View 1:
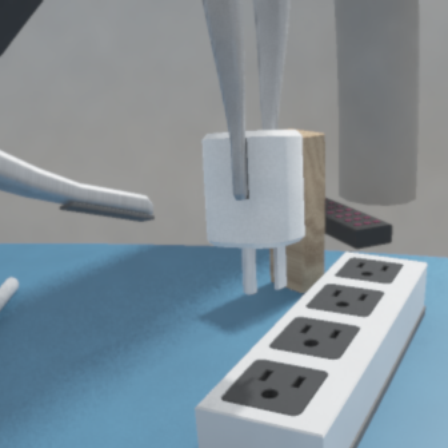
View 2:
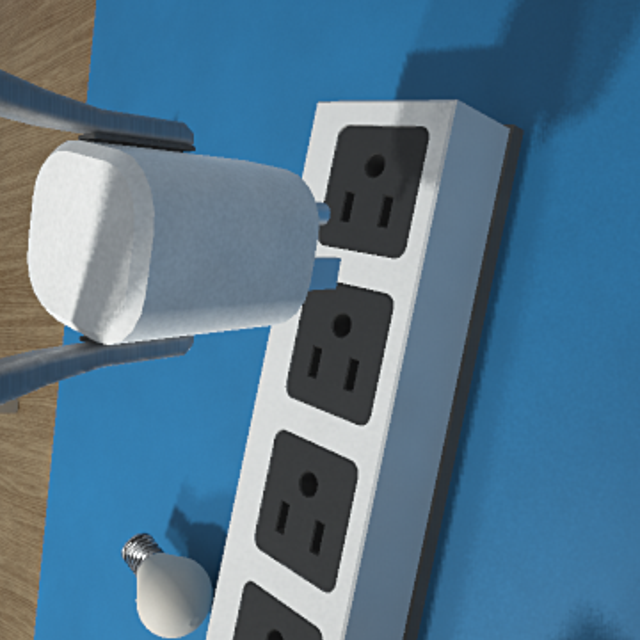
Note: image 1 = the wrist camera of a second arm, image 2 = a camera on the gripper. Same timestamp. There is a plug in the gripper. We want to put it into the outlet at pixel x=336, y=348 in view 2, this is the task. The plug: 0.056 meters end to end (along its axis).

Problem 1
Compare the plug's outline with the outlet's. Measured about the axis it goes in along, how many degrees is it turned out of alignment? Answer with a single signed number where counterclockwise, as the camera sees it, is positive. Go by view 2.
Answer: -5 degrees
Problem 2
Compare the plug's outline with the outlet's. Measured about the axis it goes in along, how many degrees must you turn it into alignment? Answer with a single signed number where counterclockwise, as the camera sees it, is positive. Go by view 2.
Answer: +5 degrees
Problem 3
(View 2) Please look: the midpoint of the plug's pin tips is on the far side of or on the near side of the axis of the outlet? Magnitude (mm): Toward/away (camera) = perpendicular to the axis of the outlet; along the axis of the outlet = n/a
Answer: 15.0 mm to the near side
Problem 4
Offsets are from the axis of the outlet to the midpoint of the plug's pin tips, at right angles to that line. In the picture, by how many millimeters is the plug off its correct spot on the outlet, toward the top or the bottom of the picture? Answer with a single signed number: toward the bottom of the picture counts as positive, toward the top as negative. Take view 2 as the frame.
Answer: -23.3 mm
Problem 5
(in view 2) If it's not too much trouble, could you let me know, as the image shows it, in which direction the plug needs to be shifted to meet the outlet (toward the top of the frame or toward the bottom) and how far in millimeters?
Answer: Toward the bottom of the frame, 23.3 mm
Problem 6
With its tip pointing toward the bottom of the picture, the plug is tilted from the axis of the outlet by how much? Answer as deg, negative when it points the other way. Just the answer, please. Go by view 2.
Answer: -9
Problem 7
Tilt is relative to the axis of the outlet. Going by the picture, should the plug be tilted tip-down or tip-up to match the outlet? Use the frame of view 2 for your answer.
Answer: tip-down
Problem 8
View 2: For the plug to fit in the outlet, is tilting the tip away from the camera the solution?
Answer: No
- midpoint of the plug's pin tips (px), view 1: (258, 289)
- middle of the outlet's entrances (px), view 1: (315, 336)
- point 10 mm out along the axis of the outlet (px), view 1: (316, 314)
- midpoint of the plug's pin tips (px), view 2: (318, 241)
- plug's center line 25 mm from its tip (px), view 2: (229, 240)
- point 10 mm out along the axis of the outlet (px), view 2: (309, 345)
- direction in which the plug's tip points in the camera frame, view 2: [0.65, -0.02, 0.76]
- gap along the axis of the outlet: 27.7 mm
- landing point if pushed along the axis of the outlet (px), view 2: (398, 260)
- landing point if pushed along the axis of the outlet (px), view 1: (260, 357)
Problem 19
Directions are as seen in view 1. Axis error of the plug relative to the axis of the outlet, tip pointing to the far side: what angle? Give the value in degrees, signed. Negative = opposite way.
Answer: -10
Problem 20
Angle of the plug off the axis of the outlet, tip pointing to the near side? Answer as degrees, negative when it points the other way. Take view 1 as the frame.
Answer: 10
